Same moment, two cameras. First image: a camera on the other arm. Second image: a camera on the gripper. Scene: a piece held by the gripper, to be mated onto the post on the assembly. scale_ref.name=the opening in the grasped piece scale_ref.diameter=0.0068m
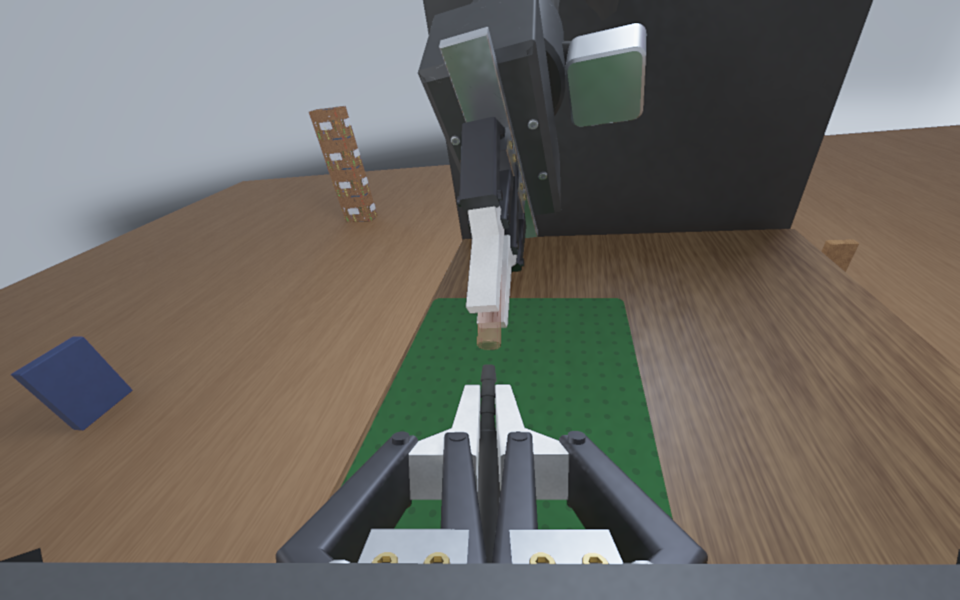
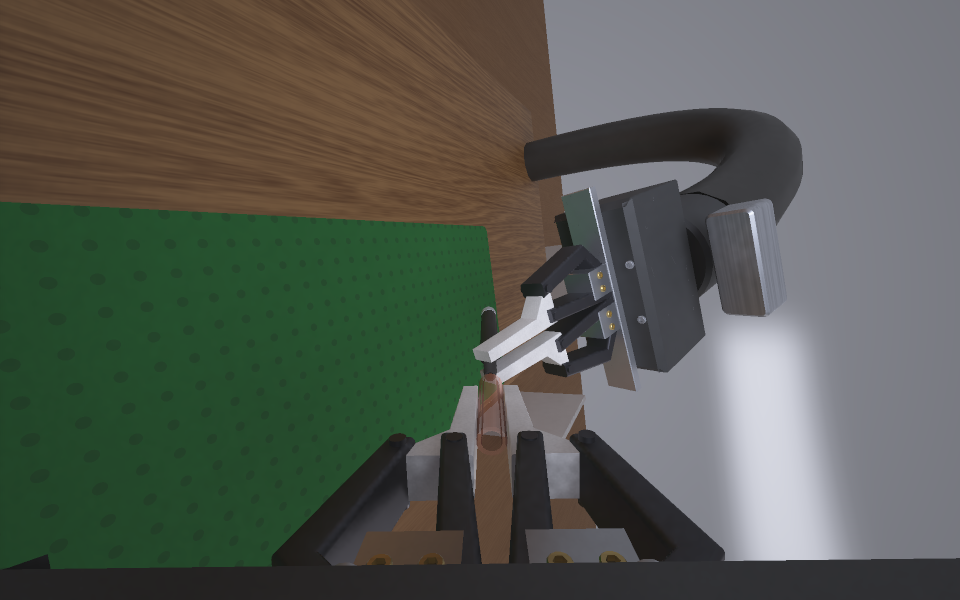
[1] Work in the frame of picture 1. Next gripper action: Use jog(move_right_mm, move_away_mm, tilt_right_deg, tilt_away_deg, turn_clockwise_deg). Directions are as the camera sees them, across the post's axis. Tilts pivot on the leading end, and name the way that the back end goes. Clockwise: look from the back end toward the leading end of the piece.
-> jog(0.0, 0.0, 0, 0, 0)
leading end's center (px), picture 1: [489, 345]
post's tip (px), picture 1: [488, 366]
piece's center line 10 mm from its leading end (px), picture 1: [489, 324]
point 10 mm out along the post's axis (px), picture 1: [489, 343]
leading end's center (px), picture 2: [490, 384]
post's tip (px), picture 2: [490, 375]
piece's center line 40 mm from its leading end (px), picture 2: [491, 436]
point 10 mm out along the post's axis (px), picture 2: [490, 385]
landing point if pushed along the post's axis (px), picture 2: [490, 375]
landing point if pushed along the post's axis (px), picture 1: [488, 366]
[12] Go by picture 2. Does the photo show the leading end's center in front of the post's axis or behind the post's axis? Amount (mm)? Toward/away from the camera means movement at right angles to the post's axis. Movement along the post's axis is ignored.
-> 0.0 mm
